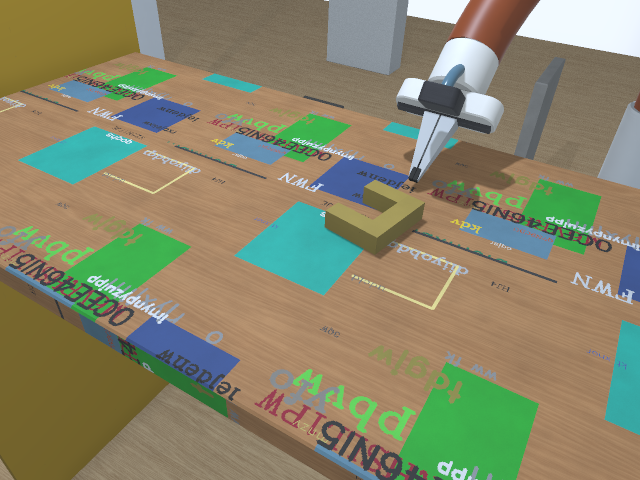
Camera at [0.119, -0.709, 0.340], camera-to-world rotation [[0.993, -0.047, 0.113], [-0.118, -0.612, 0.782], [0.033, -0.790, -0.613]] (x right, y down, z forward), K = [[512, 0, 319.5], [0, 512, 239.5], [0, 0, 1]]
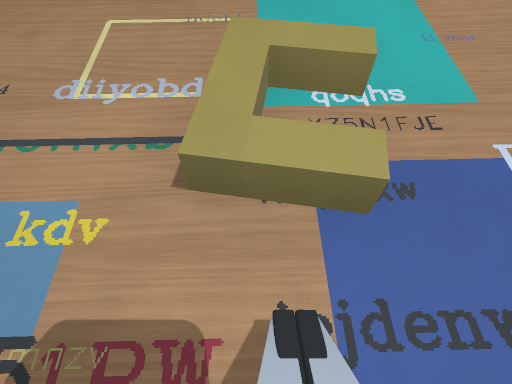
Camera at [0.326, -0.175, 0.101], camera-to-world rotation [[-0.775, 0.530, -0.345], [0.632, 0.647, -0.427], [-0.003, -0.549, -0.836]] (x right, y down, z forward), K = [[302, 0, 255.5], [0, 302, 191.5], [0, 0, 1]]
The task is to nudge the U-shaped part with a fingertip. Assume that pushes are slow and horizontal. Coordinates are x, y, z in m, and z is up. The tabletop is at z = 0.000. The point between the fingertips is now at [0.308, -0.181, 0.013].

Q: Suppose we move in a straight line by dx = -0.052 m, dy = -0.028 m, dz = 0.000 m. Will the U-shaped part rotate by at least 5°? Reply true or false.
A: true

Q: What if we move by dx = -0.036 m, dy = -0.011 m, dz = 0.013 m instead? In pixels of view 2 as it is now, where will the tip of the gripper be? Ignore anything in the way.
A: [363, 197]

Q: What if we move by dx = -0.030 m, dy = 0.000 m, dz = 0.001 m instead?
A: [365, 255]

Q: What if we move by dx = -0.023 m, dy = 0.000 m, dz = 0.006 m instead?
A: [355, 262]
